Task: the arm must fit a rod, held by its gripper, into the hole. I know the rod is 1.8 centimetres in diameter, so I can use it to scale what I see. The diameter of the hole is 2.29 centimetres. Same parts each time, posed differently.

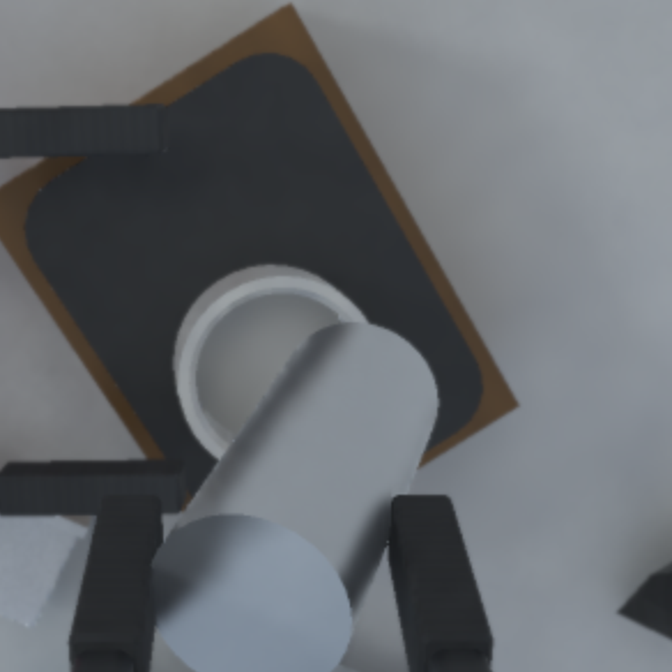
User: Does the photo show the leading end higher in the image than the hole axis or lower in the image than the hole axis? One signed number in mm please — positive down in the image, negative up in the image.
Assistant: -3.6

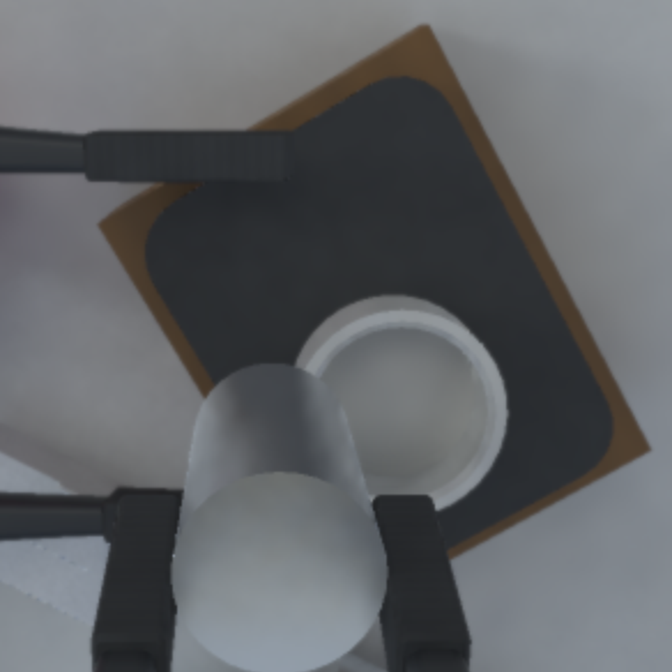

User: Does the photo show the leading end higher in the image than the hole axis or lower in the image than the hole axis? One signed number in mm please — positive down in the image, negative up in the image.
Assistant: -1.6

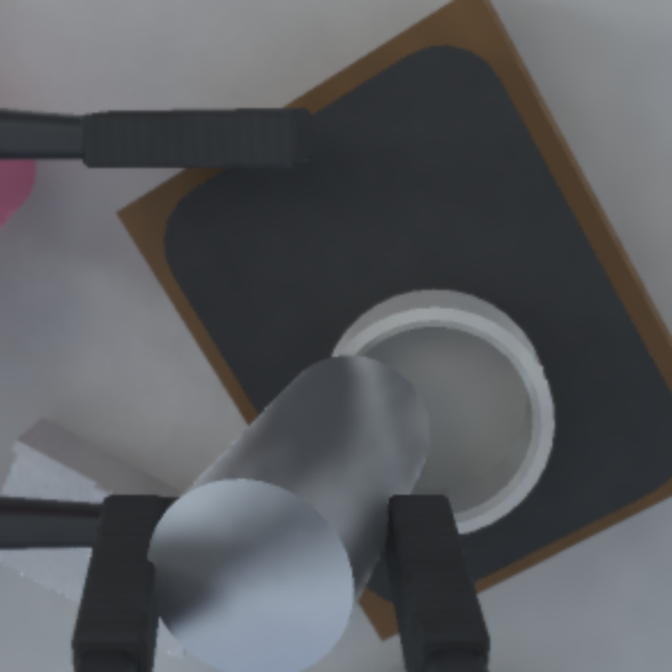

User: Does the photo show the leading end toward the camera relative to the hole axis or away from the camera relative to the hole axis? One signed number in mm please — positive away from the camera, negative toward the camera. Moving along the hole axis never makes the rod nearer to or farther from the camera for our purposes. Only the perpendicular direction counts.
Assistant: 1.0

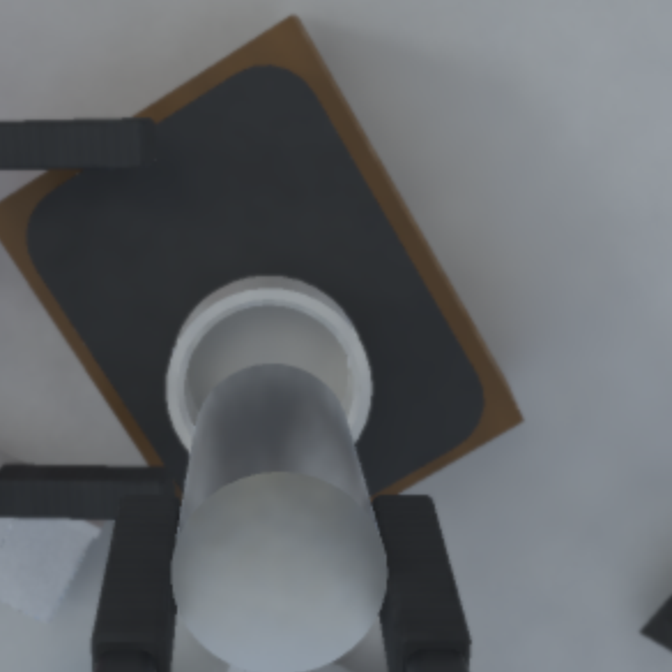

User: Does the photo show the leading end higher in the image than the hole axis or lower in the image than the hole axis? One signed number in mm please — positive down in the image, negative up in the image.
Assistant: 0.0
